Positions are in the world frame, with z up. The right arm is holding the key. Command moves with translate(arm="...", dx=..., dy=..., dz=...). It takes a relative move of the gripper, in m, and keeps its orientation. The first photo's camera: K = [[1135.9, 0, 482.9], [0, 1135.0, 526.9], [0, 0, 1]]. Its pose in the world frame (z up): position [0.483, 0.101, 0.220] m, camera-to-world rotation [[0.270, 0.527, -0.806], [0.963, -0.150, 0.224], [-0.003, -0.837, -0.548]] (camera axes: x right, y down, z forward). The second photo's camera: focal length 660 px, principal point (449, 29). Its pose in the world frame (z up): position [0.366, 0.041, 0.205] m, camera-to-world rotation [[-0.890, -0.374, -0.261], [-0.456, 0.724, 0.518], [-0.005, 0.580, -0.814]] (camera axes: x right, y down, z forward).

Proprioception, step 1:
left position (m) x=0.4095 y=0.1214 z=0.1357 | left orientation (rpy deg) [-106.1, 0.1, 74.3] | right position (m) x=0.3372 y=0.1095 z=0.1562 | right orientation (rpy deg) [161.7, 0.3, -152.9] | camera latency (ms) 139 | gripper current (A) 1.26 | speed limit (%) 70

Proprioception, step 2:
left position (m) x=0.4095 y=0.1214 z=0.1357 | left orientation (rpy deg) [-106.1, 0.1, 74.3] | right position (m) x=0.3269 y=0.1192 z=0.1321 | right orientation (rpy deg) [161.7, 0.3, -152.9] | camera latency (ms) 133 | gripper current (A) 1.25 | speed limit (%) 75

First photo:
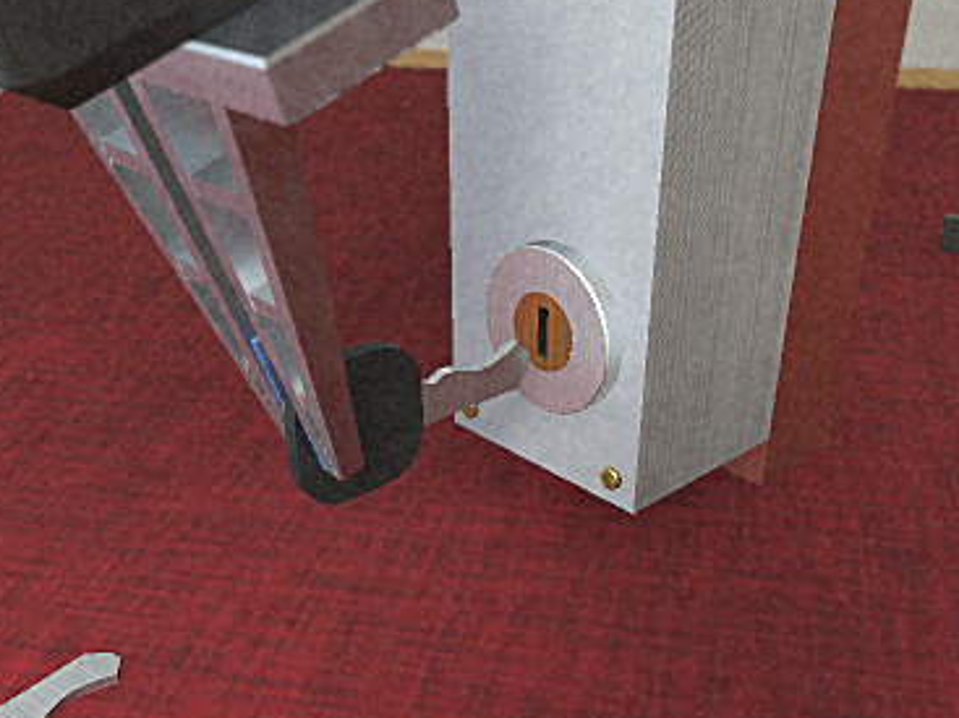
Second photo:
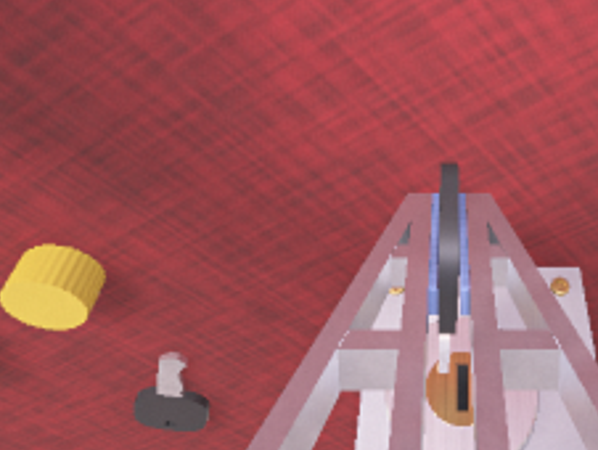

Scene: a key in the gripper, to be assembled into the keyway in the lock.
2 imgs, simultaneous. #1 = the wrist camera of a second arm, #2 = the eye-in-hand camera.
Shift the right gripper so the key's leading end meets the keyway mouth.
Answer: translate(arm="right", dx=-0.0070, dy=0.0054, dz=0.0013)
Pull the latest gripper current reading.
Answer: 1.25 A
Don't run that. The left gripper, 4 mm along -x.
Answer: translate(arm="left", dx=-0.0040, dy=0.0000, dz=0.0000)
